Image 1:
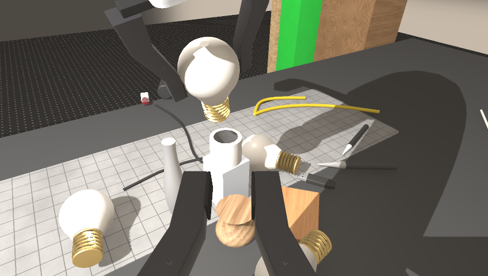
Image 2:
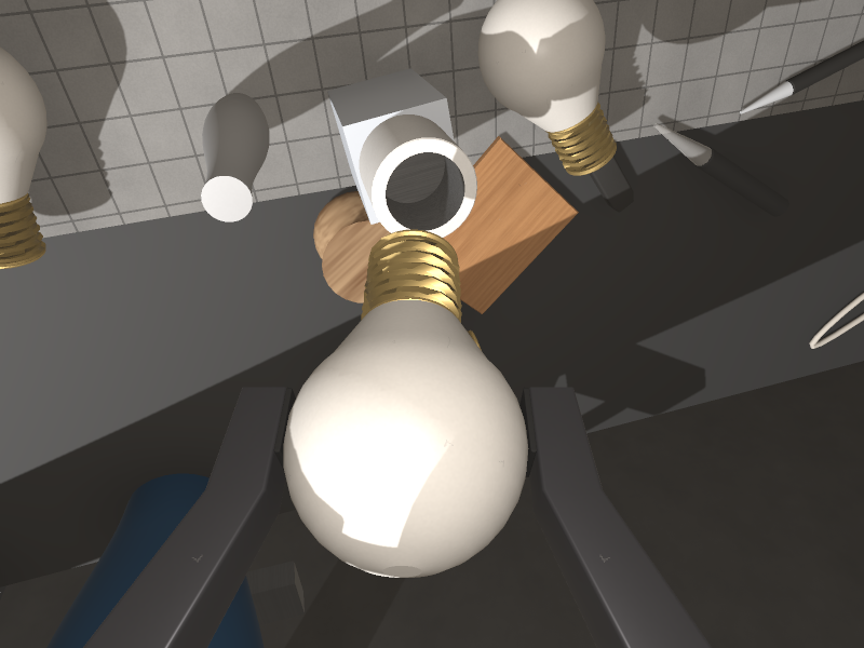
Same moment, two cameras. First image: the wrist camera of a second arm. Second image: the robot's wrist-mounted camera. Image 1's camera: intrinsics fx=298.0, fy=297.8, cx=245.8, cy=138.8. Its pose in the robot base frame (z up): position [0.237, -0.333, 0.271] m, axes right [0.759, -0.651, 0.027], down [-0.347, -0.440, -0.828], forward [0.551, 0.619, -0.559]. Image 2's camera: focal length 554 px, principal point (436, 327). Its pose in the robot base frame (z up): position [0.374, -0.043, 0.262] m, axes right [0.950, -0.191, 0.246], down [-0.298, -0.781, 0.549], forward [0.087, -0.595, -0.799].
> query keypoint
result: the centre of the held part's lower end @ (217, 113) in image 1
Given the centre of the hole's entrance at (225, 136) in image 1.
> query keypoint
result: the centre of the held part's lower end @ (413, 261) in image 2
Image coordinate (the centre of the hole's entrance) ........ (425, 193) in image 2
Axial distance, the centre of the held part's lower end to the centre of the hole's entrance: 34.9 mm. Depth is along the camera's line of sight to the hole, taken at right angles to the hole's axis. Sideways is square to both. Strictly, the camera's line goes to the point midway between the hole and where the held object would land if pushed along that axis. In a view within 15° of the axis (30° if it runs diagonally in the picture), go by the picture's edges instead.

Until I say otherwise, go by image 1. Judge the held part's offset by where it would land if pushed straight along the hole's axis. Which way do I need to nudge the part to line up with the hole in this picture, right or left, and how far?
Right, 8.2 mm

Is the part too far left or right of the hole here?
left

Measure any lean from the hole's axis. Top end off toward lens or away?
toward

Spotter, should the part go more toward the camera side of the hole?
No

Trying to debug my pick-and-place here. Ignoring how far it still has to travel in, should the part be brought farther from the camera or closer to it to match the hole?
Farther

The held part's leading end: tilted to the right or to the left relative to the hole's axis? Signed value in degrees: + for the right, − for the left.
+5.6

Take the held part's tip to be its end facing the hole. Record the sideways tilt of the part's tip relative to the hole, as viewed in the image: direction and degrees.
Right, 5.6°
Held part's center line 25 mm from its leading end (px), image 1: (214, 95)
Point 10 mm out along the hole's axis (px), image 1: (225, 128)
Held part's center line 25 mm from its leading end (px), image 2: (411, 331)
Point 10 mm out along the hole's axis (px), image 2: (433, 204)
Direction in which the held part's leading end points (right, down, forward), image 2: [0.00, -0.77, 0.63]
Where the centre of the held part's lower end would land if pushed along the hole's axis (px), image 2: (391, 214)
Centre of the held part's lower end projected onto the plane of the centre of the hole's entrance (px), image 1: (218, 142)

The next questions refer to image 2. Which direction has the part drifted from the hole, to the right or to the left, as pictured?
It has drifted to the left.
